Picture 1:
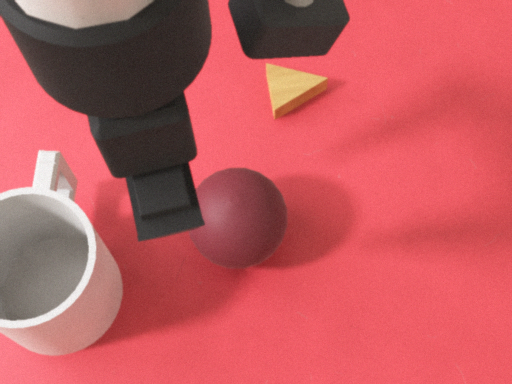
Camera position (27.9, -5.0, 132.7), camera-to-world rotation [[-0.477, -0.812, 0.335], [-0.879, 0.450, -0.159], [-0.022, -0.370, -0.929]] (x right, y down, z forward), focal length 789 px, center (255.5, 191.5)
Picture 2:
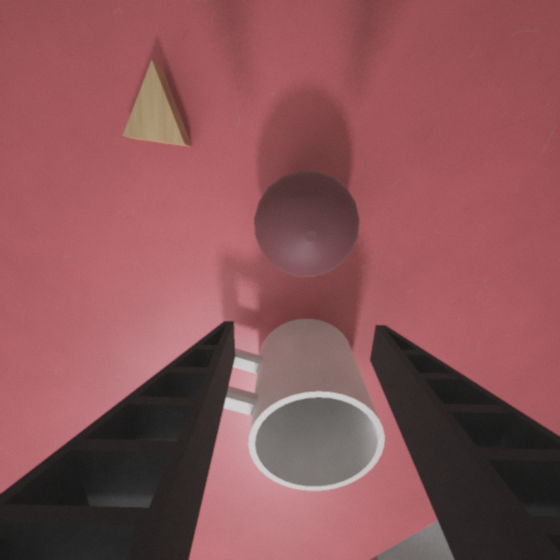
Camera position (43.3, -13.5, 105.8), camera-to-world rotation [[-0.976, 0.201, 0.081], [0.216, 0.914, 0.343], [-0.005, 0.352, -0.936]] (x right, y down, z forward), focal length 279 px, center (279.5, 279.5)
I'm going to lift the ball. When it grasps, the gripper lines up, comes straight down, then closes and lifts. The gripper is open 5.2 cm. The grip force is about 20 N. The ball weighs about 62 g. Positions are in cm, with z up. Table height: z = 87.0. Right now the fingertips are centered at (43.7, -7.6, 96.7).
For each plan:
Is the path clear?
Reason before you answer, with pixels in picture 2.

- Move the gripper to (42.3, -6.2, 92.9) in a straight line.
Path of the gripper's tip: (303, 341) to (330, 318)
Height above the table: 9.7 cm to 5.9 cm
Nothing is in the way.
Answer: Yes.
